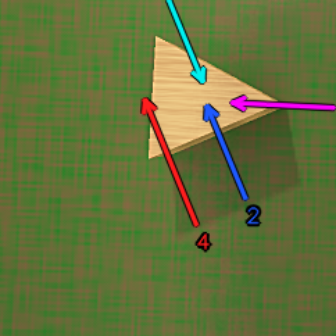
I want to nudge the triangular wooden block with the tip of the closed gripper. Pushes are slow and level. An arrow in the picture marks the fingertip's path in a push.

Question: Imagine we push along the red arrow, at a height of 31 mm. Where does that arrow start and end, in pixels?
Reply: From (196, 224) to (145, 100)

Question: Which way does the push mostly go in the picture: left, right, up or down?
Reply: up

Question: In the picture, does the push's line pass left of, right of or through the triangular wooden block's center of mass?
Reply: Left of it

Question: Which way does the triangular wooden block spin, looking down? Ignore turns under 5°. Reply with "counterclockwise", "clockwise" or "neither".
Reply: clockwise
